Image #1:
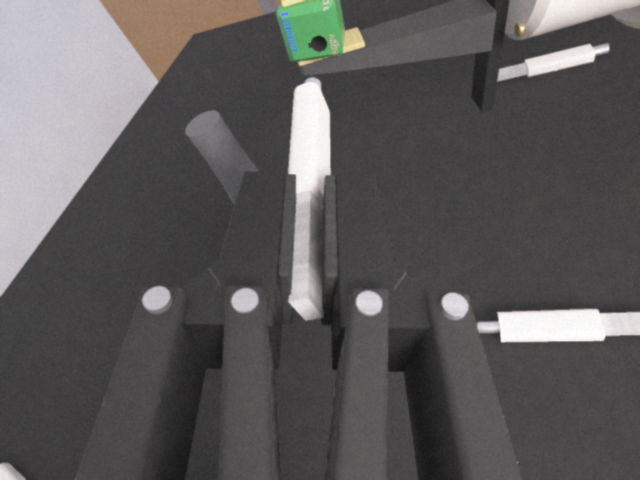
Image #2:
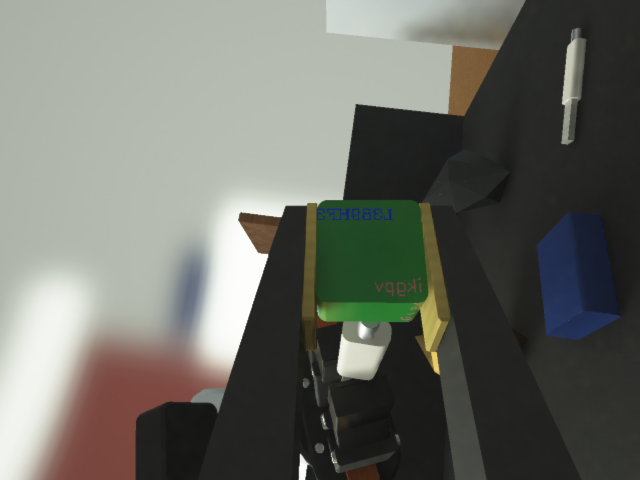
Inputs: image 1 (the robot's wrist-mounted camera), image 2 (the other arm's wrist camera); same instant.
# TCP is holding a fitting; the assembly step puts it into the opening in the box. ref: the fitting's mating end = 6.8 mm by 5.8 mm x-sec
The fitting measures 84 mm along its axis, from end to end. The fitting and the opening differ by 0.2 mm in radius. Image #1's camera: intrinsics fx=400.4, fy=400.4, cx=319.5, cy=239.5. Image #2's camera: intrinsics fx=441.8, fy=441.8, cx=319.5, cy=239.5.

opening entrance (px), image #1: (319, 43)
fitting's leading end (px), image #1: (312, 85)
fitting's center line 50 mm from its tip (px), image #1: (309, 192)
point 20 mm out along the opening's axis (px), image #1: (314, 74)
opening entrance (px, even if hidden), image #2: (379, 288)
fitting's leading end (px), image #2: (370, 318)
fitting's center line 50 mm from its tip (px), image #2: (357, 364)
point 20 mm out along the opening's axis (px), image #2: (371, 312)
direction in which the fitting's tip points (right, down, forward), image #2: [0.00, -0.50, -0.87]
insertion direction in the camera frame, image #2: [-0.02, -0.42, -0.91]
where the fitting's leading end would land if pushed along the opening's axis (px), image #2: (379, 288)
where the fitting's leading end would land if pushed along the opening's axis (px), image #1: (319, 44)
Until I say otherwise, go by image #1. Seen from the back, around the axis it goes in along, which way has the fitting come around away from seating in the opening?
Counterclockwise
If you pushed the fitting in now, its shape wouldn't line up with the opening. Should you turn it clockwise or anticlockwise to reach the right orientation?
Turn it clockwise.
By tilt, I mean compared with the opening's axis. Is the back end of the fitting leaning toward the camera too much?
Yes
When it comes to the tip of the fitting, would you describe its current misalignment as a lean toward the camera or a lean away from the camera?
Away
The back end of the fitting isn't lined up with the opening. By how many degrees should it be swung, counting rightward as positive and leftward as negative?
-4°
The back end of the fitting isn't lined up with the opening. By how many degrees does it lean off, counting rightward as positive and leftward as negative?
+4°
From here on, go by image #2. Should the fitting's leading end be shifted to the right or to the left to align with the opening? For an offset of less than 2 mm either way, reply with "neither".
neither
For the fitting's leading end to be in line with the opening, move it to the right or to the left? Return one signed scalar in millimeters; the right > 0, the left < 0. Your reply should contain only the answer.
0.0
